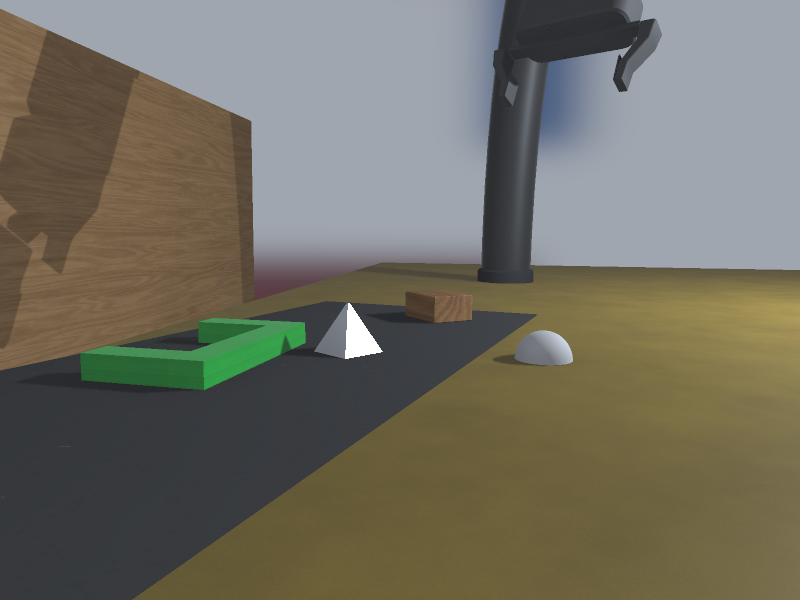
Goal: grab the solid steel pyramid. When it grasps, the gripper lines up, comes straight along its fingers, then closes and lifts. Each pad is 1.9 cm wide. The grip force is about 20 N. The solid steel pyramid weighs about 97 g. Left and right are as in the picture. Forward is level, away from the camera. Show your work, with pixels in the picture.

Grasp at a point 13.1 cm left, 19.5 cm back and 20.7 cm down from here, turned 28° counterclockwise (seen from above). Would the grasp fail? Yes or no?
Open fingertips: (353, 335) and (511, 342)
Their height above the table: 0.8 cm
Way in: a finger hits the solid steel pyramid at (349, 327).
Answer: Yes
